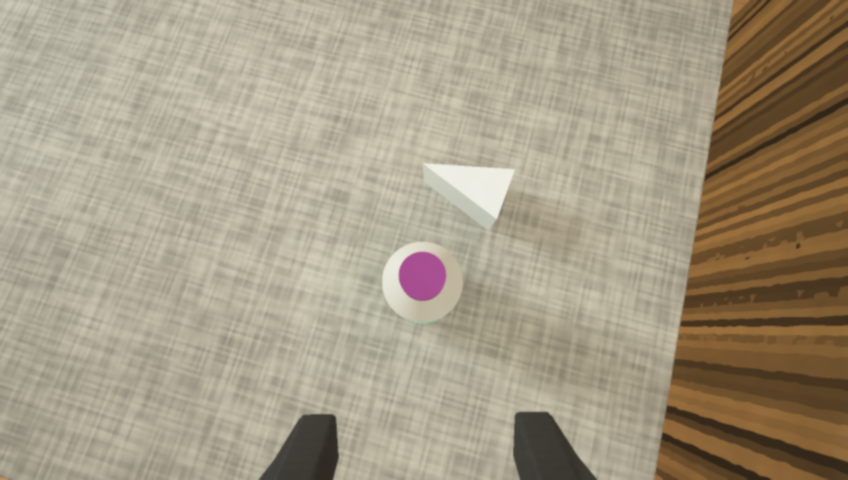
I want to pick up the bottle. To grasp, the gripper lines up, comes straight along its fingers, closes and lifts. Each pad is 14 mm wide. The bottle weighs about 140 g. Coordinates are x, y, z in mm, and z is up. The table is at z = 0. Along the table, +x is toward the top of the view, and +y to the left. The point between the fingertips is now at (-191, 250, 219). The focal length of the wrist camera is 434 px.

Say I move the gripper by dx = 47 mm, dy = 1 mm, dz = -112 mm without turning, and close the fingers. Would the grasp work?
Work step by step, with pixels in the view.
Open fingertips: (376, 304) and (469, 302)
Their height above the table: 107 mm
Way in: clear.
The fingers overlap it by 3 mm from their tips.
They meet a corner or a slope.
That's too steep for friction to hold.
Answer: No.

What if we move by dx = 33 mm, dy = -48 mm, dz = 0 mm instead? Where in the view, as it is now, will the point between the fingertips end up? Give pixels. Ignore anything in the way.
(574, 326)

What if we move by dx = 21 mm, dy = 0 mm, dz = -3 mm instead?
(425, 363)

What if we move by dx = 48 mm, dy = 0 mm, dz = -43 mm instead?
(425, 291)

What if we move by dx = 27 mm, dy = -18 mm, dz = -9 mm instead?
(479, 343)
